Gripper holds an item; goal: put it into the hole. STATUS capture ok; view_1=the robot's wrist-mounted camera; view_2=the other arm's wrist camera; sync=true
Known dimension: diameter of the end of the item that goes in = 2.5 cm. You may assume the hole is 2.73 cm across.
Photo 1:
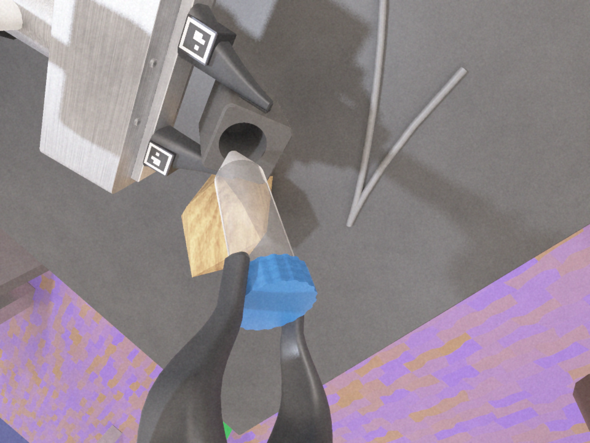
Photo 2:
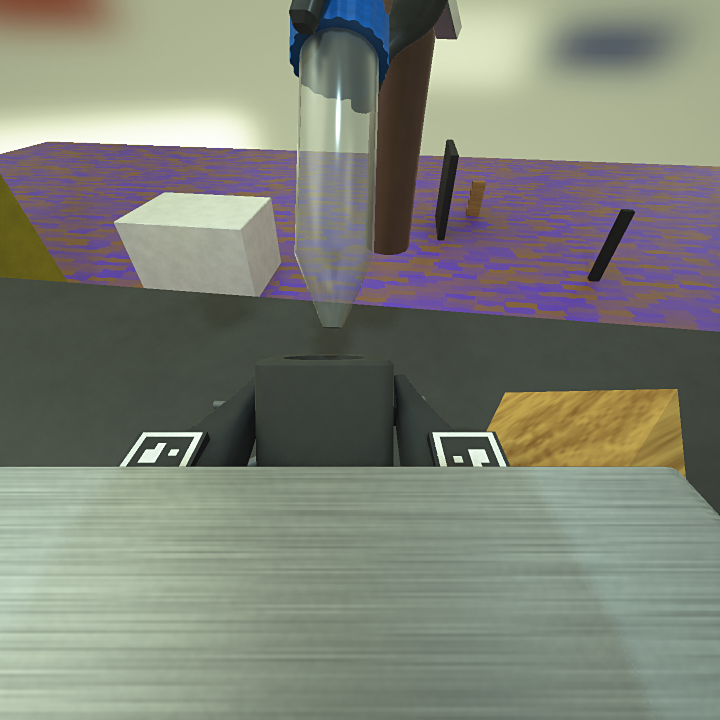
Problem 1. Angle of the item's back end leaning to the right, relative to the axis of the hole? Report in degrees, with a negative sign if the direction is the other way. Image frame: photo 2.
2
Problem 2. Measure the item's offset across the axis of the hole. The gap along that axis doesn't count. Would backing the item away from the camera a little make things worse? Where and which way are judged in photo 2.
No
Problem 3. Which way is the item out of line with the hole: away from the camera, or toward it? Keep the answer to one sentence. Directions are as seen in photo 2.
It is out of line toward the camera.
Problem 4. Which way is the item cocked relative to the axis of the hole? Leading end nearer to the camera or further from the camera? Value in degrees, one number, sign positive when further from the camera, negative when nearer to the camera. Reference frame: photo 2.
-3
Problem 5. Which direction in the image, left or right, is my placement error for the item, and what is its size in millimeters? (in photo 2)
Right, 2.7 mm
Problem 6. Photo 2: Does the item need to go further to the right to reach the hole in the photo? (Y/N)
N
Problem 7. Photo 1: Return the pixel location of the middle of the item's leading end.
(233, 155)
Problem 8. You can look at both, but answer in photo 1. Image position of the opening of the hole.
(243, 145)
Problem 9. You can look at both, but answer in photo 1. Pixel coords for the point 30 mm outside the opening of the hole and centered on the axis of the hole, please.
(251, 175)
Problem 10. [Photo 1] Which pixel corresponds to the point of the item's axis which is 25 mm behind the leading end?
(241, 184)
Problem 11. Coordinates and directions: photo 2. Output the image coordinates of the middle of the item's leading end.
(332, 327)
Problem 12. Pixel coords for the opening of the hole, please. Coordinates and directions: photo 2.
(324, 357)
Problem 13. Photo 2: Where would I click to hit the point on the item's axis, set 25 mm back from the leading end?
(334, 249)
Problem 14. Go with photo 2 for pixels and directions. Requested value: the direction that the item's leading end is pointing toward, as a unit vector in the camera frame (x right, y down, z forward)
[-0.03, 1.00, 0.01]
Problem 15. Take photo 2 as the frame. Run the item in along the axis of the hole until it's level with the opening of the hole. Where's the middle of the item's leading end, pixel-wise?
(332, 358)
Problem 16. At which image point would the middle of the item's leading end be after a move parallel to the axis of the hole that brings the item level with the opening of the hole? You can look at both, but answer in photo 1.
(231, 146)
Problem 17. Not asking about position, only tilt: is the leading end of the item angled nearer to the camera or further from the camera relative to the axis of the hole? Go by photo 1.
nearer
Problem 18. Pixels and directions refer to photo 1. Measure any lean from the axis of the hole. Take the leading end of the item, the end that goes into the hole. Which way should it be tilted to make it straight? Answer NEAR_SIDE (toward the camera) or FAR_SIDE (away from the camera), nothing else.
FAR_SIDE
